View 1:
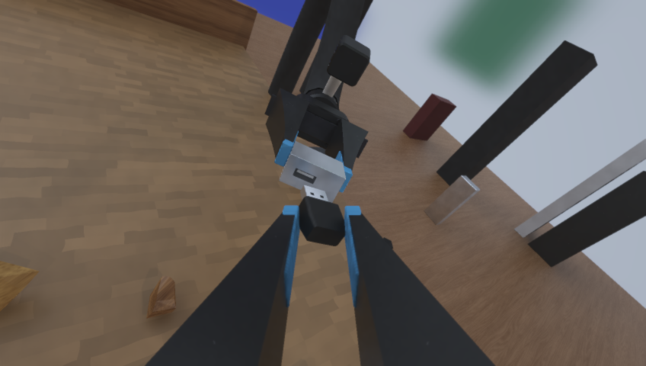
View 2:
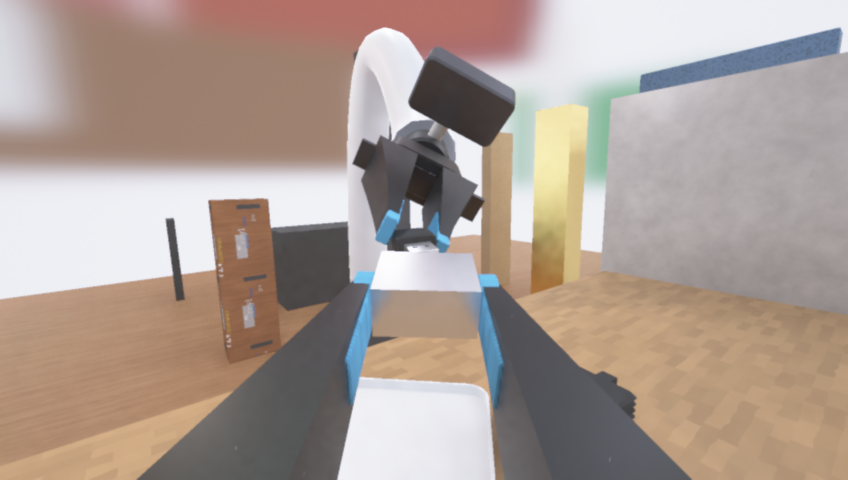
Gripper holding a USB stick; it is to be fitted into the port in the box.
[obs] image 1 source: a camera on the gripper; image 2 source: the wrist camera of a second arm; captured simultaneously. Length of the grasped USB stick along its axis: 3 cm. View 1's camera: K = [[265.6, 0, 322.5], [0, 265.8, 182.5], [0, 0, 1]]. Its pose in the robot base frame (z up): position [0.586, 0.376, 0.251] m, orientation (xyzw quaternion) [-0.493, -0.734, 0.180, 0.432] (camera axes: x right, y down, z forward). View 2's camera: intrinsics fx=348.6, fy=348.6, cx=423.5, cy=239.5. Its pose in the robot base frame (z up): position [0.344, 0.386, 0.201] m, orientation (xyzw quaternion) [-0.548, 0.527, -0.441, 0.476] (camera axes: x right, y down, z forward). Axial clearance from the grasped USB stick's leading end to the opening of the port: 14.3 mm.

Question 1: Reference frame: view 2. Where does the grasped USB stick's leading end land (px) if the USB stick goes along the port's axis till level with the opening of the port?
x=424, y=272
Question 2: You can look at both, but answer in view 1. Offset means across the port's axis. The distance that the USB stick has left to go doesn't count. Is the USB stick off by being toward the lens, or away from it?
Away from the lens, 1.6 mm.
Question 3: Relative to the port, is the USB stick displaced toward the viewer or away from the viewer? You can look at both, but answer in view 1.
Away from the viewer
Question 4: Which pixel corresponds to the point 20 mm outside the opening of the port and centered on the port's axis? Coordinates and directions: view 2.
x=437, y=250
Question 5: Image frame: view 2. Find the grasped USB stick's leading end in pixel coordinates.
x=425, y=256
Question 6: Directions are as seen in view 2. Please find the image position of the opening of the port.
x=438, y=273
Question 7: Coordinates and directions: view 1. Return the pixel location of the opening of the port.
x=304, y=176
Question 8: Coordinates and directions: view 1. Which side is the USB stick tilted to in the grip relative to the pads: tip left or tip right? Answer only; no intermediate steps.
left
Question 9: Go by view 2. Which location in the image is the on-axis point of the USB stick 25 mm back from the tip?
x=409, y=239
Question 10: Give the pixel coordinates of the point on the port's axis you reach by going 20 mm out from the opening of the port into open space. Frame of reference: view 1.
x=301, y=192
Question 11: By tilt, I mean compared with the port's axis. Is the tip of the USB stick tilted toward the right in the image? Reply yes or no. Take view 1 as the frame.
no
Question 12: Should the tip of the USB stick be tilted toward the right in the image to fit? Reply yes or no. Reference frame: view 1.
yes
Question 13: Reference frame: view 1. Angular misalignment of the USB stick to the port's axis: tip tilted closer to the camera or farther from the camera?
closer
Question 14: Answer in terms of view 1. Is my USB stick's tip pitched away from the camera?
No.
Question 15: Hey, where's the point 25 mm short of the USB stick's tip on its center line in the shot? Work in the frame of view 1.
x=323, y=228
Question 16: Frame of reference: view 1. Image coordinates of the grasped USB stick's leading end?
x=312, y=191
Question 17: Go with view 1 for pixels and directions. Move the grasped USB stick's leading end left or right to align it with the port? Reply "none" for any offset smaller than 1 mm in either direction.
left
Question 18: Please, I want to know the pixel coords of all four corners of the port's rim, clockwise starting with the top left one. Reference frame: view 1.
x=295, y=167, x=316, y=177, x=313, y=184, x=292, y=175
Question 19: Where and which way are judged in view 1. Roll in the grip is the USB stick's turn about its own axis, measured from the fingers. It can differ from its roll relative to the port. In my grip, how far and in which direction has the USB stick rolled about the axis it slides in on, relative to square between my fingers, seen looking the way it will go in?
29° clockwise
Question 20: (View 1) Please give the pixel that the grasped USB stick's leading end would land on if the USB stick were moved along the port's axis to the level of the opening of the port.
x=313, y=180
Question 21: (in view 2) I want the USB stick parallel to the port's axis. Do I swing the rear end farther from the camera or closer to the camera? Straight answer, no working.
closer
